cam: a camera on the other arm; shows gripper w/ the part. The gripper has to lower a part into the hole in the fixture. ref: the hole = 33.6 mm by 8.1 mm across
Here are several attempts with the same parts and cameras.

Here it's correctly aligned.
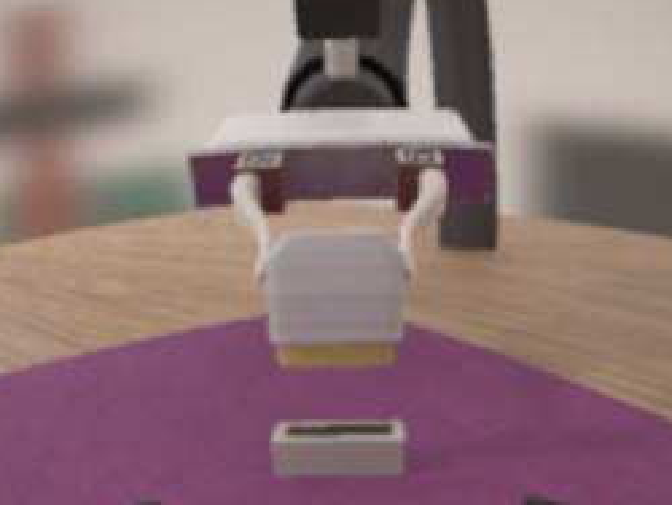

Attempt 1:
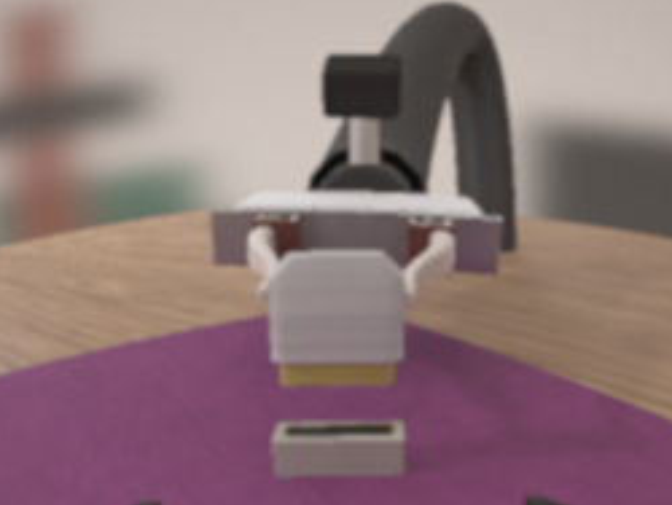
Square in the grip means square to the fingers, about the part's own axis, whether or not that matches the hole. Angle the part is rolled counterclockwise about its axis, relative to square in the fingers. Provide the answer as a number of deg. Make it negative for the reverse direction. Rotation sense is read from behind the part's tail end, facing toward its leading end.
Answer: 3

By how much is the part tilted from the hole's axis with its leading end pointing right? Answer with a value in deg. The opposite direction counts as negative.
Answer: 0

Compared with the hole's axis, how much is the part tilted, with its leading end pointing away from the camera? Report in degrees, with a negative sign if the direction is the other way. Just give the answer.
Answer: 0

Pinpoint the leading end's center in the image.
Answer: (338, 381)

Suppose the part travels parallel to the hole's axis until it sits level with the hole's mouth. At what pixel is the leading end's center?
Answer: (339, 430)

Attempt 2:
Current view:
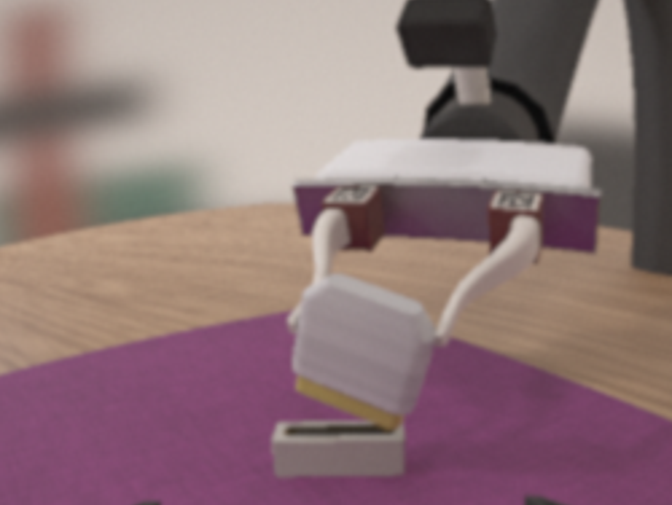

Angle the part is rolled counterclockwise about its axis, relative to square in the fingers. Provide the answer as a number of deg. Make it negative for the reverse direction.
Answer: -2

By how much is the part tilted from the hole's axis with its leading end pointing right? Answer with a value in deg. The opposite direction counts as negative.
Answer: -11

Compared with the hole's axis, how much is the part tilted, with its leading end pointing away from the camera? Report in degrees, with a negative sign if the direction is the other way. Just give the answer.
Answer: 17

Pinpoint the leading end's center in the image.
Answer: (348, 404)

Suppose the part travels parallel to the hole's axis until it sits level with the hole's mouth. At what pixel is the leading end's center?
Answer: (349, 431)

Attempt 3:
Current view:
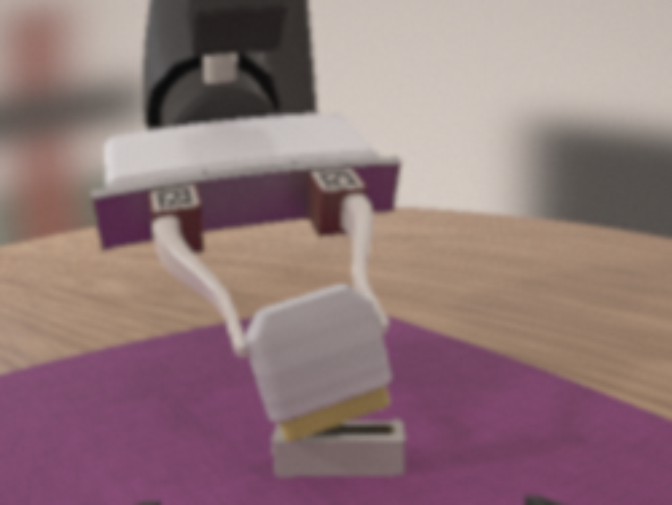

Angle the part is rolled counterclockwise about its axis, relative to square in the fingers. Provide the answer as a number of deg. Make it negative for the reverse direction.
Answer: -1

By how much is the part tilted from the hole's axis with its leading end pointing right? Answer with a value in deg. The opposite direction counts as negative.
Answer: 13

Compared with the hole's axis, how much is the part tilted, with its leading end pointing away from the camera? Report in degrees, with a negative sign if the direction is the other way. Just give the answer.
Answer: 0

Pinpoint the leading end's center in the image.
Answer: (337, 420)

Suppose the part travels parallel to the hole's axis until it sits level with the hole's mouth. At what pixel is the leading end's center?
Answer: (337, 433)

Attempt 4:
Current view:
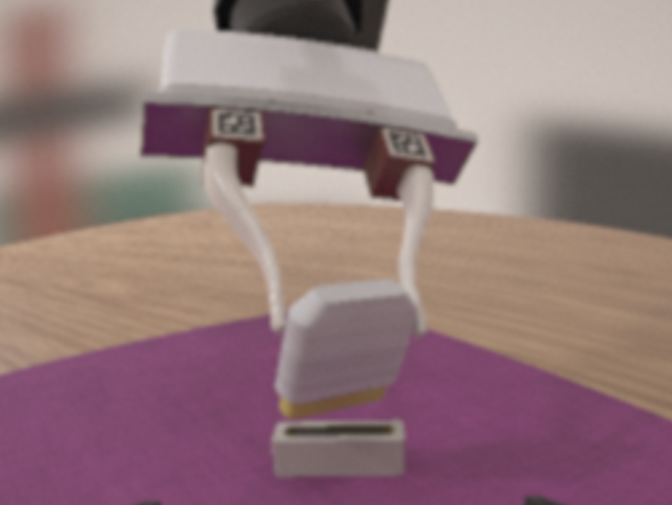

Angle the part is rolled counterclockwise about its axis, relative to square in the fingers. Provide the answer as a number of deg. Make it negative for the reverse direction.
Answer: 17

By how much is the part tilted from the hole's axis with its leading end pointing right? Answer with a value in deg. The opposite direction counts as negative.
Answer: -13

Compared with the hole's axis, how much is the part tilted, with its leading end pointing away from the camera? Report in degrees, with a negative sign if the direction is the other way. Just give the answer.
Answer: 18

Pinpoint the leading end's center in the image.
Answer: (333, 401)

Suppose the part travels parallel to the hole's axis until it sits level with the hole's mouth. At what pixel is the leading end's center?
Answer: (334, 434)

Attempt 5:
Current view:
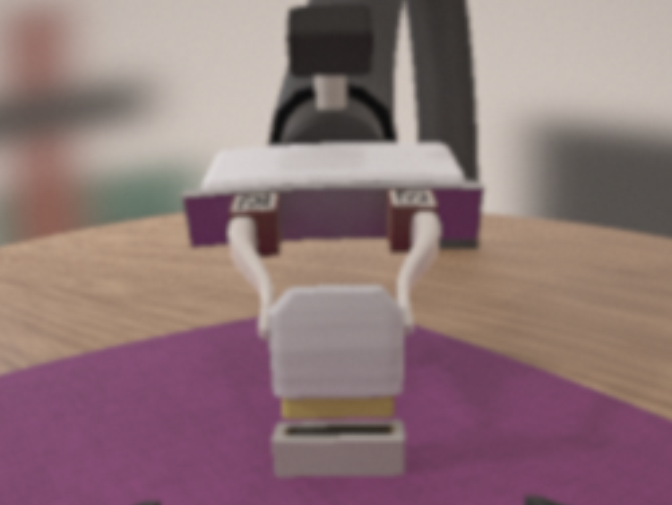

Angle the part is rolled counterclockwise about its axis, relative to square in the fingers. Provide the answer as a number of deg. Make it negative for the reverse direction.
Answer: -2

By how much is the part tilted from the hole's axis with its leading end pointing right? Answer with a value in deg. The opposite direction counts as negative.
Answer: 0

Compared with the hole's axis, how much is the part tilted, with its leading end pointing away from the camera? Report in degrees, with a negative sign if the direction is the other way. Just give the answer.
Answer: 0

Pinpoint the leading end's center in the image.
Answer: (338, 413)

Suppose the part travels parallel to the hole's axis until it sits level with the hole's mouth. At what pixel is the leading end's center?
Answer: (339, 430)

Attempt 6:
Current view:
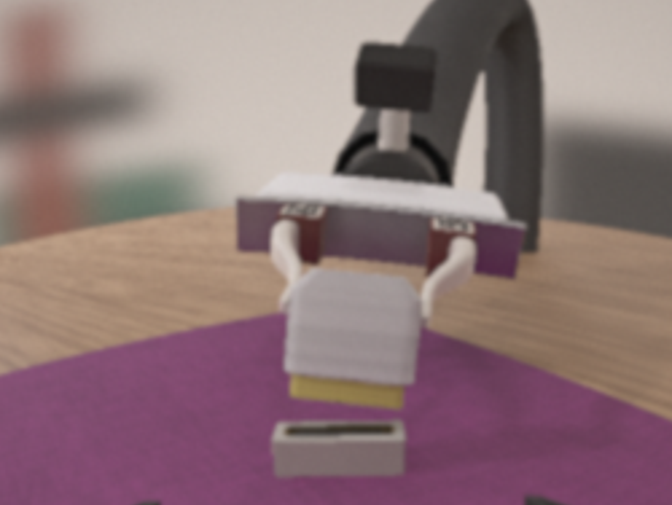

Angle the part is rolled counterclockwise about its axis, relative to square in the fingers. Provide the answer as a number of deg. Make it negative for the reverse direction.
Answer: 0

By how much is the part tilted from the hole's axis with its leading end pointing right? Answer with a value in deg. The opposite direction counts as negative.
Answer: -7

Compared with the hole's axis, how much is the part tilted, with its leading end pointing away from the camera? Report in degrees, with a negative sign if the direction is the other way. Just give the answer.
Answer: -9

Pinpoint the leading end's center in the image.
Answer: (346, 400)

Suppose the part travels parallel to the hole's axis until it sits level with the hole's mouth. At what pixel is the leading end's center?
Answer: (347, 430)

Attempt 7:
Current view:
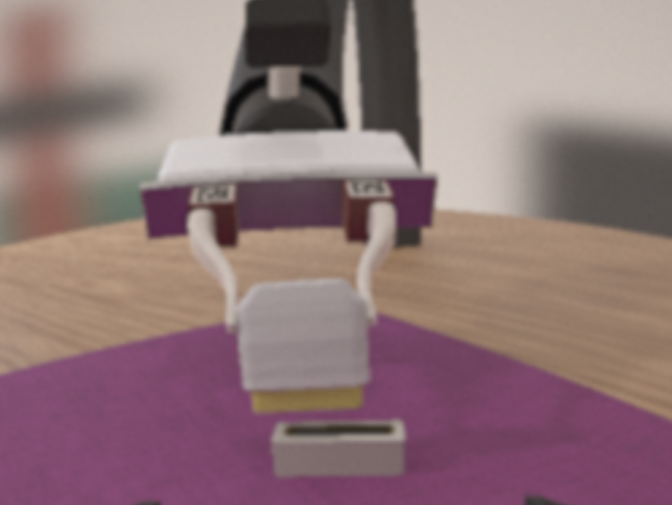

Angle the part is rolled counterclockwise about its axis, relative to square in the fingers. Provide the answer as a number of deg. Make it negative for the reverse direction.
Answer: -9

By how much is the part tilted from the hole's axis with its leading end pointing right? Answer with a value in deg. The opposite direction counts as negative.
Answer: 2

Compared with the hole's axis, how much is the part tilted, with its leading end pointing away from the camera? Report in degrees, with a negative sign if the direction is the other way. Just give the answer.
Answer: -4

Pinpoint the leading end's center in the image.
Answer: (308, 406)

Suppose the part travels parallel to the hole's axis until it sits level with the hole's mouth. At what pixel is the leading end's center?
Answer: (309, 426)
